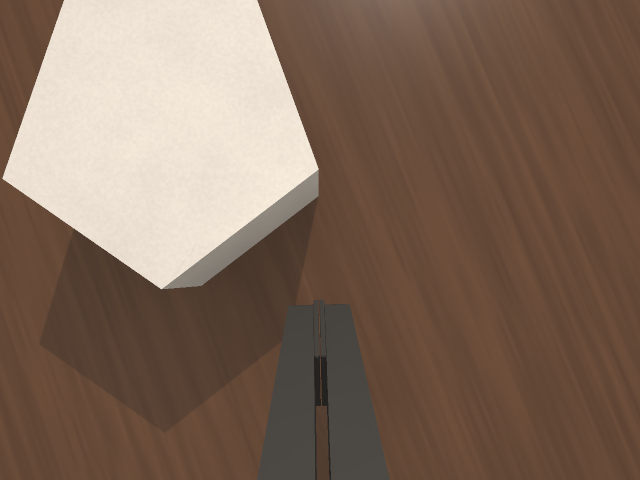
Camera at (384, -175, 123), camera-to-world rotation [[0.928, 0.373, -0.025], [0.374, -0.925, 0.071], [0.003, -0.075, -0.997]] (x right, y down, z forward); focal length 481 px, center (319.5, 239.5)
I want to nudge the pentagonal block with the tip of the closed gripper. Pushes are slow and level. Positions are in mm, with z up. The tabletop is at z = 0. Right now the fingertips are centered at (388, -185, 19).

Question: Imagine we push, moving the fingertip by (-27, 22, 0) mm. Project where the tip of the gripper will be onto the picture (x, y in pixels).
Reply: (243, 183)

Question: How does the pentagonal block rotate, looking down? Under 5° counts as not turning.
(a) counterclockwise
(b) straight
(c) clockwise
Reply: a

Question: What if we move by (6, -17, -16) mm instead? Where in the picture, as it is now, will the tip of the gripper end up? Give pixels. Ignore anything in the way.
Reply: (317, 393)

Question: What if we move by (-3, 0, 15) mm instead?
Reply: (302, 326)
